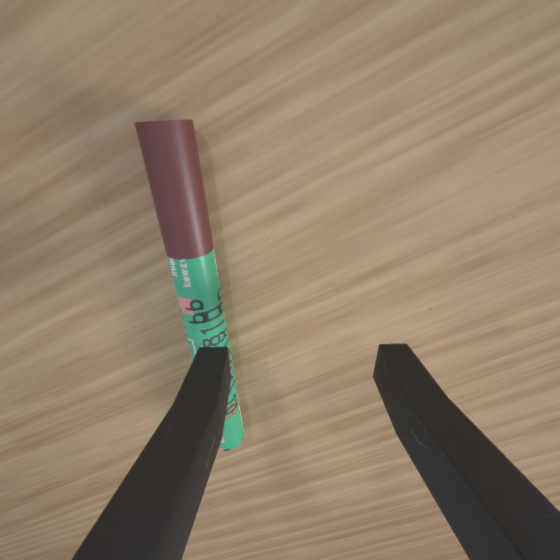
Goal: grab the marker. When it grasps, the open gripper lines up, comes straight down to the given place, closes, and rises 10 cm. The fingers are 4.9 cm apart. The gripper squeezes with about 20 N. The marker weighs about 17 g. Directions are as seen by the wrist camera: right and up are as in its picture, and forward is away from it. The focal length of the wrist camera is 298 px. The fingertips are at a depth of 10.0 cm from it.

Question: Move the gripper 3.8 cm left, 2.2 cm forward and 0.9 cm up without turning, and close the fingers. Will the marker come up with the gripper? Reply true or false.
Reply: true

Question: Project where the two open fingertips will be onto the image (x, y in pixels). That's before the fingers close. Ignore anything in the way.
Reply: (145, 327) and (266, 325)

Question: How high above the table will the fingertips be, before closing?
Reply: 0.6 cm

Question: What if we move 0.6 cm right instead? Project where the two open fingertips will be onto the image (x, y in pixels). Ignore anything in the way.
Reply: (249, 364) and (394, 361)
